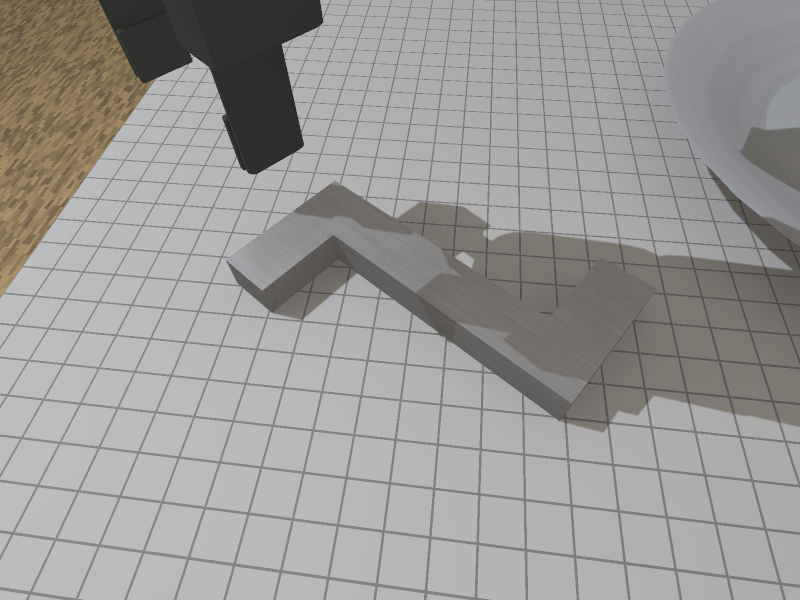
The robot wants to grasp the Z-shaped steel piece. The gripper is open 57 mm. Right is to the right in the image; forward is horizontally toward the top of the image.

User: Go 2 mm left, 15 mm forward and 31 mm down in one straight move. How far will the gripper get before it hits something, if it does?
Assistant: All the way
